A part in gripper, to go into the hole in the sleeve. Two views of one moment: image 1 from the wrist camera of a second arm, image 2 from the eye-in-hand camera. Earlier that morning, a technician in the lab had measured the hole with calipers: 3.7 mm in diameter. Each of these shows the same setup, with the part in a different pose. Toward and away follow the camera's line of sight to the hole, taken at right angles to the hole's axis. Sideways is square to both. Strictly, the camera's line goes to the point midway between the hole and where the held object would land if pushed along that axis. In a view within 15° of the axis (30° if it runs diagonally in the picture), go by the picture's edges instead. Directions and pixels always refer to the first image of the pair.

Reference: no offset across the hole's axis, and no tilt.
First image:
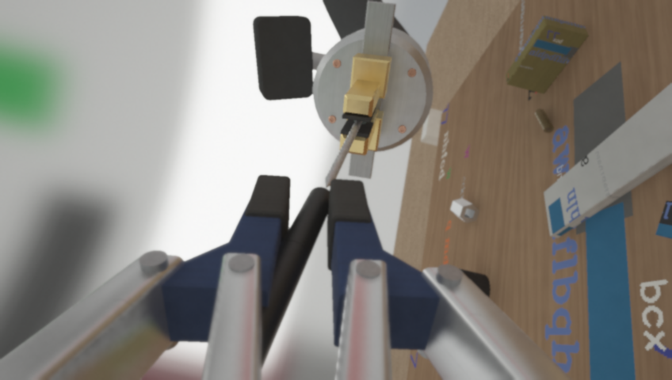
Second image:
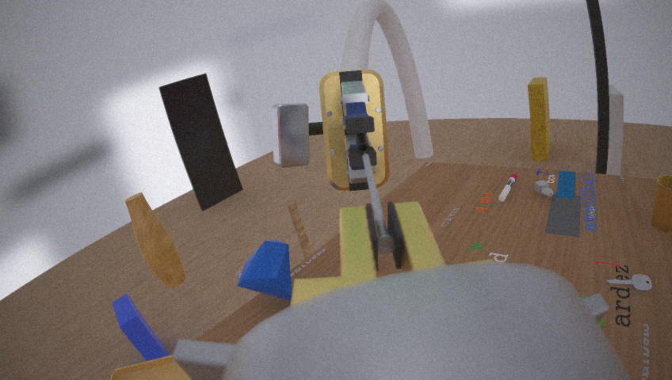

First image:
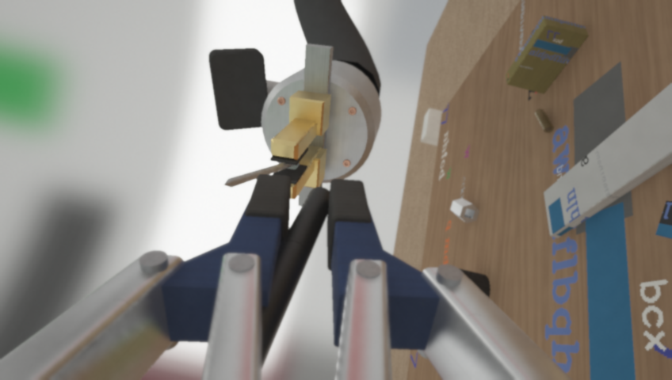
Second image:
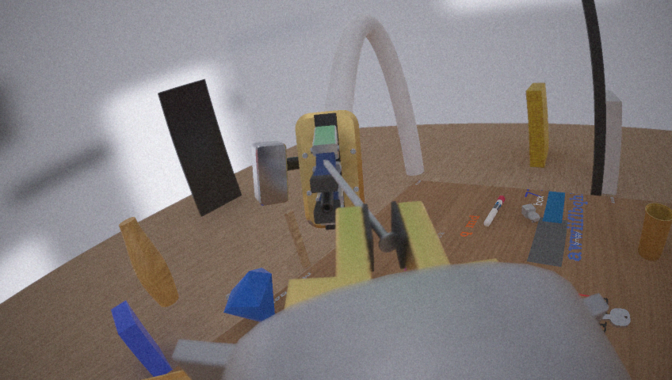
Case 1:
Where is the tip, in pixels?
(224, 184)
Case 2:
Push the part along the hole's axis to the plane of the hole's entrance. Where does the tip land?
(222, 186)
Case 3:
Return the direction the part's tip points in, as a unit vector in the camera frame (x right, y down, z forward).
[-0.15, 0.16, -0.98]

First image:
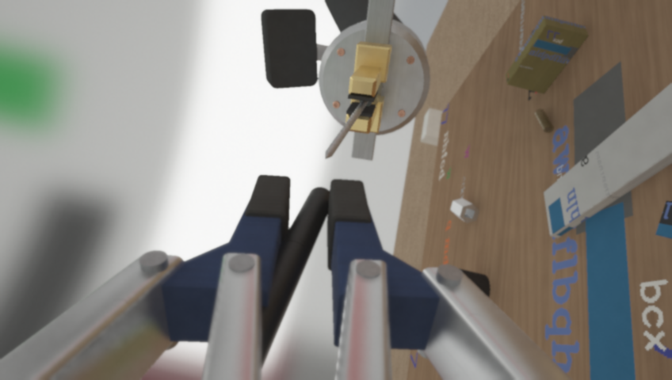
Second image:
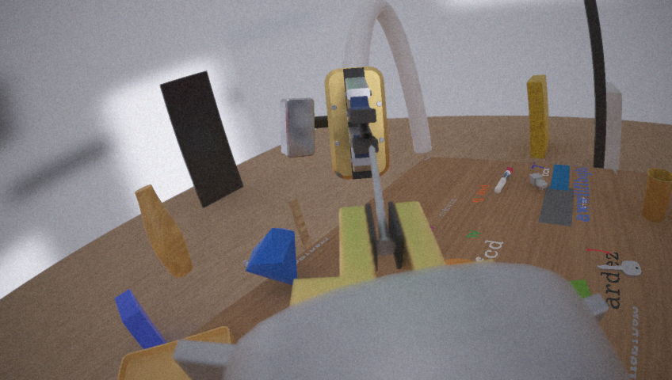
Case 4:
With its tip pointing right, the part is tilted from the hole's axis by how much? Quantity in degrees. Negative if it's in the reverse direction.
-2
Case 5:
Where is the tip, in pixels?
(325, 158)
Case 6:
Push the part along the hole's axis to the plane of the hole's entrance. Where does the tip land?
(304, 194)
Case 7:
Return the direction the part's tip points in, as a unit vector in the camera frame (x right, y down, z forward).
[-0.25, 0.47, -0.85]

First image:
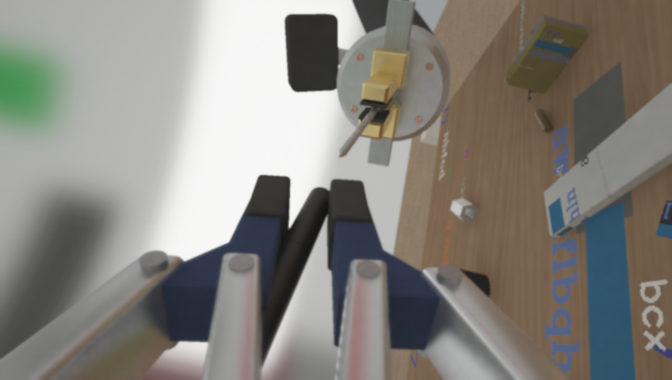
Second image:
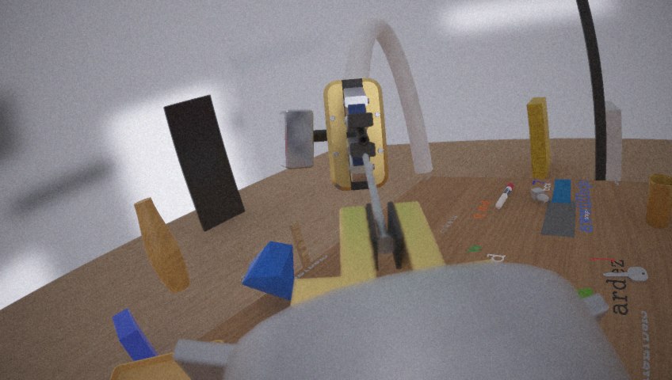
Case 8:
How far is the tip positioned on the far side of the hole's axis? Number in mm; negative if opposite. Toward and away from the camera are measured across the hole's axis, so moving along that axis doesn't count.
-2
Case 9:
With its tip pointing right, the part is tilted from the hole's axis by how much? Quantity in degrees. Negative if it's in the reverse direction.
-4
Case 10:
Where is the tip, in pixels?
(339, 157)
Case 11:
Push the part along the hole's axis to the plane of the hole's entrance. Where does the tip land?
(321, 192)
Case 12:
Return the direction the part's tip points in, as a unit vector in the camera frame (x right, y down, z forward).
[-0.27, 0.42, -0.86]
